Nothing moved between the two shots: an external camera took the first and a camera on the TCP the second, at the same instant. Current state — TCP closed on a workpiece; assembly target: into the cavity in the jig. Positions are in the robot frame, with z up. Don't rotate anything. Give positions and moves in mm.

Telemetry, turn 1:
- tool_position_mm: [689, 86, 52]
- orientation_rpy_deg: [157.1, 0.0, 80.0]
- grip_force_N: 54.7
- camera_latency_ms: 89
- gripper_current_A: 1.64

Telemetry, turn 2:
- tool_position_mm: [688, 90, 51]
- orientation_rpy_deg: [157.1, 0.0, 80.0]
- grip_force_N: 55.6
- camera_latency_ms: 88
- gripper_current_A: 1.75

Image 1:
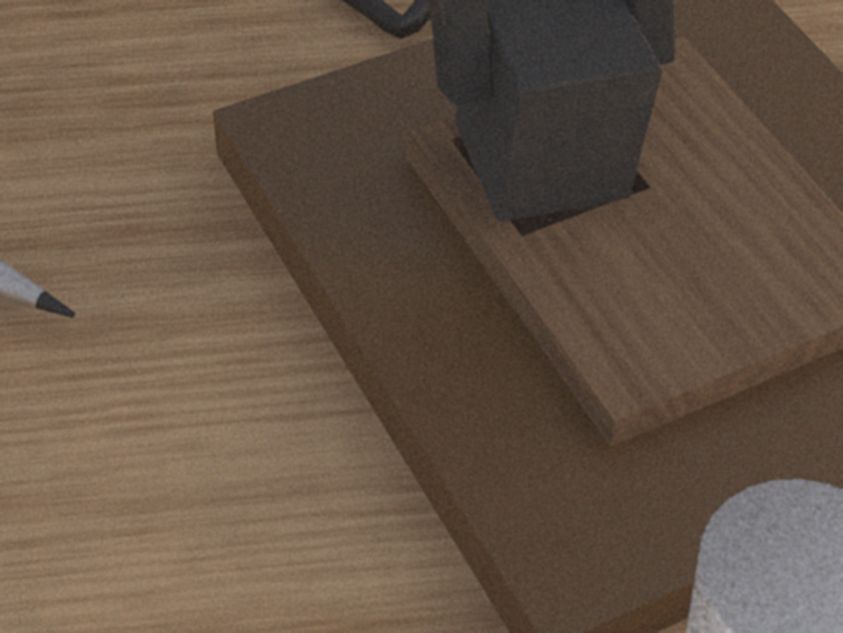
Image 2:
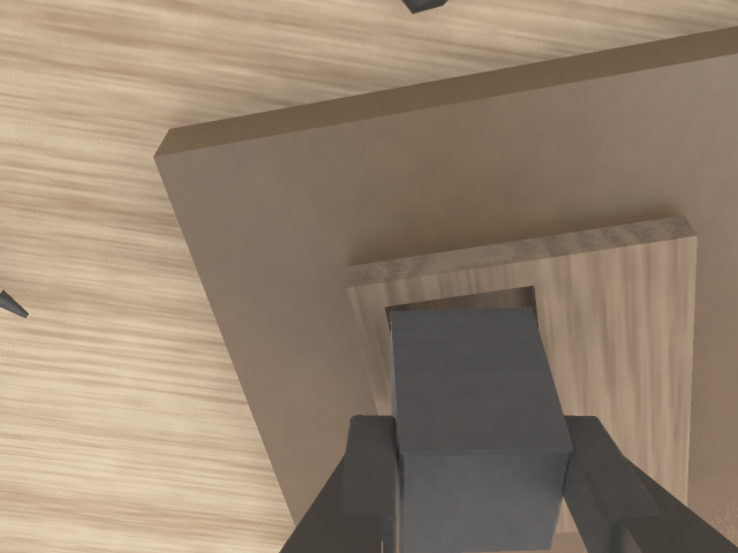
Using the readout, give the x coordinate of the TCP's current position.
688

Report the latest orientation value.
[157.1, 0.0, 80.0]

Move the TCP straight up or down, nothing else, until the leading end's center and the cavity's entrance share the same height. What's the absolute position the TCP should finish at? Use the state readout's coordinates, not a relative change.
[688, 90, 49]
